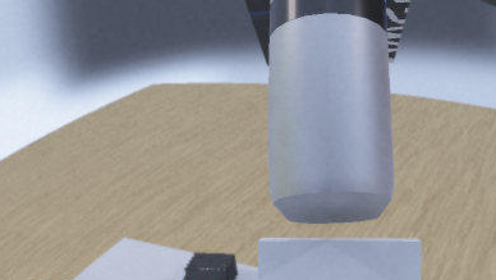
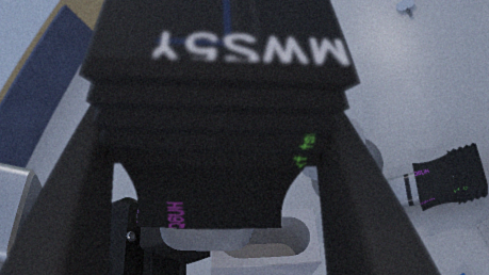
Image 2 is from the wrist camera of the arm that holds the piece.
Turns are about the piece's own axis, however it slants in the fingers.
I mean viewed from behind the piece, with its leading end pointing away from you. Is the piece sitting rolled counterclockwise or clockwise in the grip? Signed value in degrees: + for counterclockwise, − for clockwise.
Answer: 0
